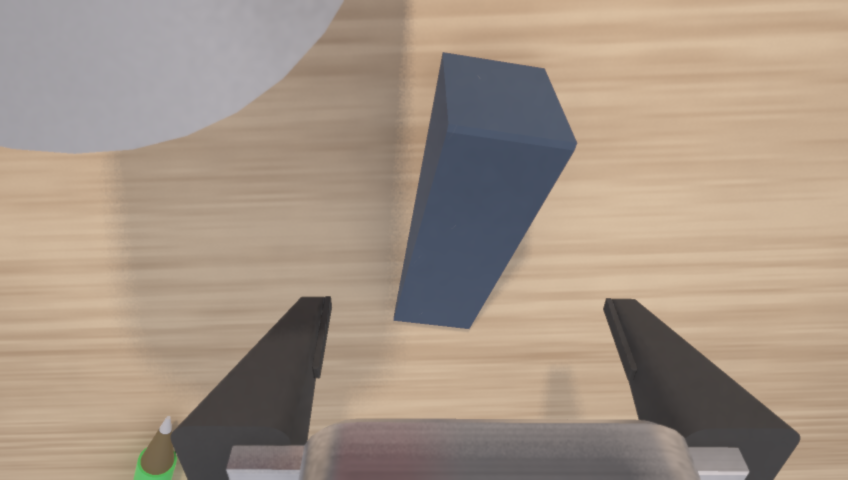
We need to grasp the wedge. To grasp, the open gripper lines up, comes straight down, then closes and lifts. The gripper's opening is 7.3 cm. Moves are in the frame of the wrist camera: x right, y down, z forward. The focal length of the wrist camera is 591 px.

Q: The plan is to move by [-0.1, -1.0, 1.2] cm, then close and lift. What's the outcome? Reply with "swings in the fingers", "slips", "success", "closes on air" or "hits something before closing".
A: closes on air

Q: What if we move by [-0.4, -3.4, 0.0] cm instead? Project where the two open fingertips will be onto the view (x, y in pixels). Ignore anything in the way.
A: [316, 175] and [588, 177]

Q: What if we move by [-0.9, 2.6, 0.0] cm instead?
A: [299, 399] and [572, 400]

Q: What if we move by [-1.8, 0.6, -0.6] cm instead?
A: [258, 326] and [541, 327]
